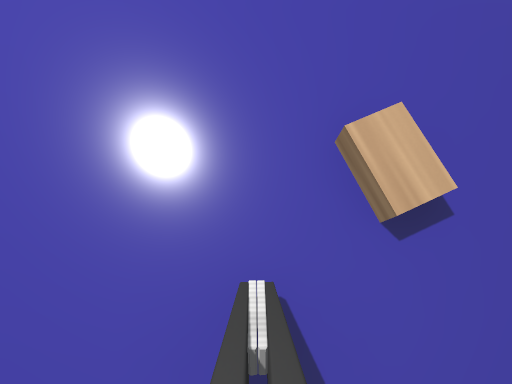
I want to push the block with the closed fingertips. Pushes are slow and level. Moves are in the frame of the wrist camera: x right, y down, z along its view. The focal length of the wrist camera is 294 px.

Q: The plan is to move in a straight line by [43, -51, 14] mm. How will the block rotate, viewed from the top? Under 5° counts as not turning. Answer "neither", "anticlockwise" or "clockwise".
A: clockwise
